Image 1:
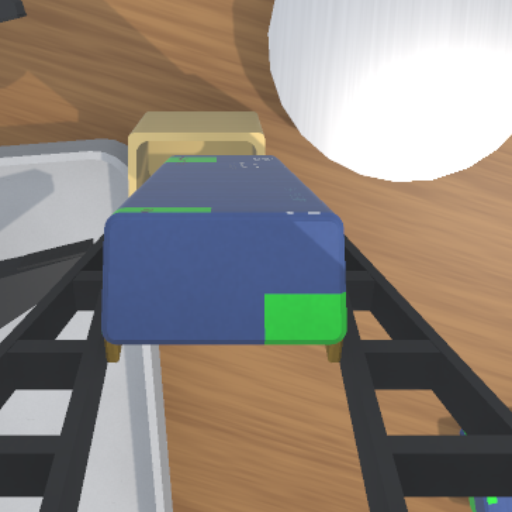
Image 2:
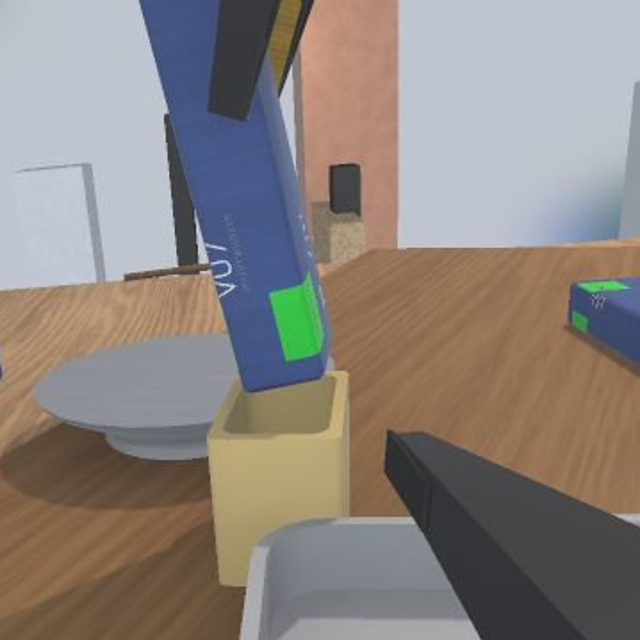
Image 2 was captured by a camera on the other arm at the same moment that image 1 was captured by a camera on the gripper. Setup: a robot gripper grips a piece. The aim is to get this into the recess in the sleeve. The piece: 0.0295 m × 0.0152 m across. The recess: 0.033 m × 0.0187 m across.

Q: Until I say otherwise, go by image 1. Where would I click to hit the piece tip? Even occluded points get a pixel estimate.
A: [223, 184]

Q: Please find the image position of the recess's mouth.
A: [196, 174]

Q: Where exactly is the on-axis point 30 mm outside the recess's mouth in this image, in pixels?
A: [189, 219]

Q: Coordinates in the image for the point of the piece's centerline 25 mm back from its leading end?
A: [223, 201]

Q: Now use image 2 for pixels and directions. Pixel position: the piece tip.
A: [291, 364]

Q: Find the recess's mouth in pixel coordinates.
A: [283, 401]

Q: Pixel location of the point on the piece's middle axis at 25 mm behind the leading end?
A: [260, 238]

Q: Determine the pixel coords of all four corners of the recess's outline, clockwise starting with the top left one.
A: [247, 375], [337, 374], [328, 434], [219, 434]

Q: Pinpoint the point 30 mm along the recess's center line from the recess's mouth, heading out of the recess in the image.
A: [275, 241]

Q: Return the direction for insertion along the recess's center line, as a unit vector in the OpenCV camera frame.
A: [0.09, 0.93, 0.36]

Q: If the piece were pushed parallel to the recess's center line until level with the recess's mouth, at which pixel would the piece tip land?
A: [292, 389]

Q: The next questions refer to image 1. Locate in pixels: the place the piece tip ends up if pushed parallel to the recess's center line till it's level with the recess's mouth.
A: [223, 178]

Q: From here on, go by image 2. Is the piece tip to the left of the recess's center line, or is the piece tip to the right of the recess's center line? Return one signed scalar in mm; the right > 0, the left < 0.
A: +2

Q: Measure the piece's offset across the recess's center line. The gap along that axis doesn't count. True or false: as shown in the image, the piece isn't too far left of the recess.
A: True

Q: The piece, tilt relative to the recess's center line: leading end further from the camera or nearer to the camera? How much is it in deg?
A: 1° nearer

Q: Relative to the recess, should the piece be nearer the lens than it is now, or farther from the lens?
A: Nearer

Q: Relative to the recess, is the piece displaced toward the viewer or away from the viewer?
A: Away from the viewer

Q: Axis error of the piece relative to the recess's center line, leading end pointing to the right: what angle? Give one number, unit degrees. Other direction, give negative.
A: +11

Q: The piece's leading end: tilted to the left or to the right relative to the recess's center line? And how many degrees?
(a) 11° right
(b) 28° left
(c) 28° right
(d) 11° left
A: a
